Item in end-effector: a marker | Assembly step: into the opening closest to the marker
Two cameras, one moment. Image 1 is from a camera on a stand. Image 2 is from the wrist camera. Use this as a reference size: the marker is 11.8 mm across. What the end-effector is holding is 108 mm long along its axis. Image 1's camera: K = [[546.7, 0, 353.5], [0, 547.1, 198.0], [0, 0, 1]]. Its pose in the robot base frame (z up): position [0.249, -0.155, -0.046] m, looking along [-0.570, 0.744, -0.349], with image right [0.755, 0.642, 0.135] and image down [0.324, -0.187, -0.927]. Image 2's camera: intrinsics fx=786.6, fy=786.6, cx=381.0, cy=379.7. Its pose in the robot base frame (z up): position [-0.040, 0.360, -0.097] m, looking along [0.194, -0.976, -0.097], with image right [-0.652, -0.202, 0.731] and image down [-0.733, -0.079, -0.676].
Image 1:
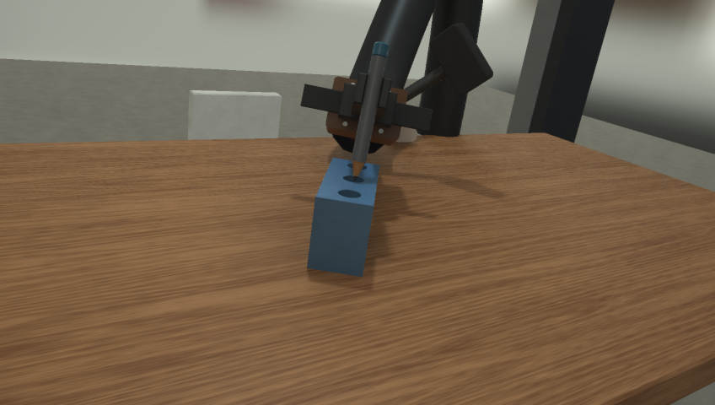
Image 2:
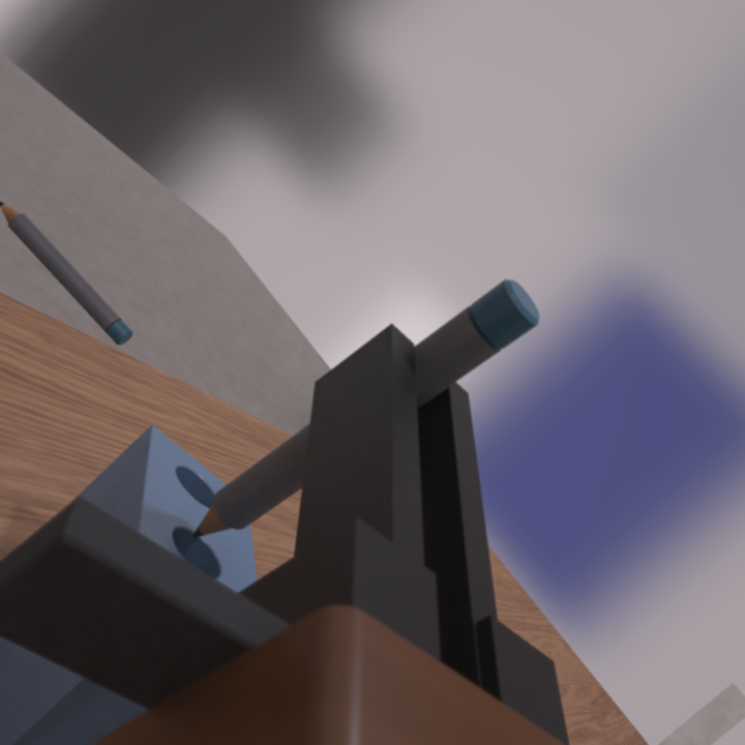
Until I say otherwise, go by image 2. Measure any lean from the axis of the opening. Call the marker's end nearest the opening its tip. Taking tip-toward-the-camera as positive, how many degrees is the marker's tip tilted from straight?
-19.3 degrees
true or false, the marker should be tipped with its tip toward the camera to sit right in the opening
true
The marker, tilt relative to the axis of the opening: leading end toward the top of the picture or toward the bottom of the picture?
Up
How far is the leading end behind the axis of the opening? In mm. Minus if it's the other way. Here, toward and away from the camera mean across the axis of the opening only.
+5.1
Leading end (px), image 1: (354, 181)
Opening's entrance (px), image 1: (353, 178)
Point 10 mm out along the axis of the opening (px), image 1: (355, 166)
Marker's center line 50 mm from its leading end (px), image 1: (367, 117)
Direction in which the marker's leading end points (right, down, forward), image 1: [-0.19, 0.98, 0.01]
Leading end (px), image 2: (194, 535)
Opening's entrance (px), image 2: (197, 552)
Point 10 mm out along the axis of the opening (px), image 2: (225, 526)
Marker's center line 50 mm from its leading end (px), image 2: (328, 440)
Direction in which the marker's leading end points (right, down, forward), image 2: [-0.73, 0.54, 0.42]
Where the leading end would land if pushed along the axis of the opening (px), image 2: (193, 536)
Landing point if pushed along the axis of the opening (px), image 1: (354, 181)
